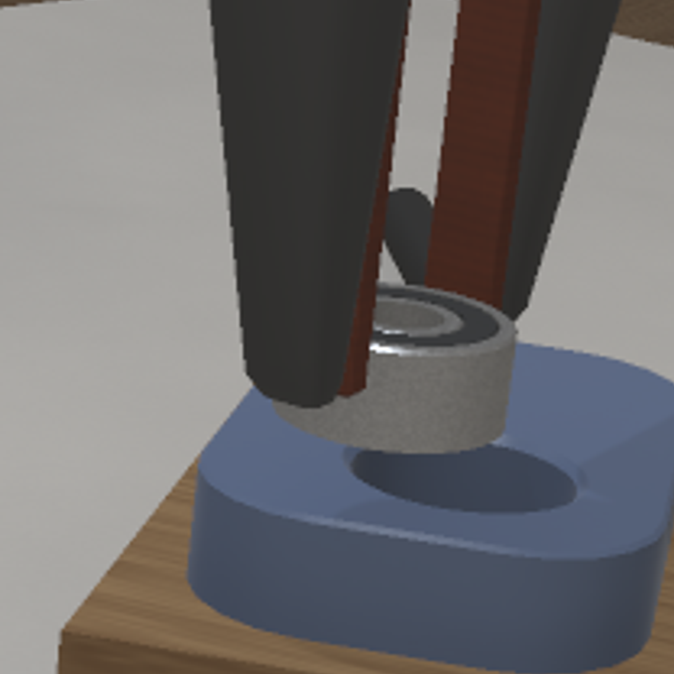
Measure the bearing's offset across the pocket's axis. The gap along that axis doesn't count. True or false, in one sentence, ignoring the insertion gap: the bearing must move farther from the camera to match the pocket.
True, it must move farther from the camera.

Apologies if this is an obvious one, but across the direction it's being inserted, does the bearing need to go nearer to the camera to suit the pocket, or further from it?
further

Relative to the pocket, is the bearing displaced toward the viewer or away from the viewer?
Toward the viewer

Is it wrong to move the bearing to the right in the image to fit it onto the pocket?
No

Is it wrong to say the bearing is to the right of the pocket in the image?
Yes
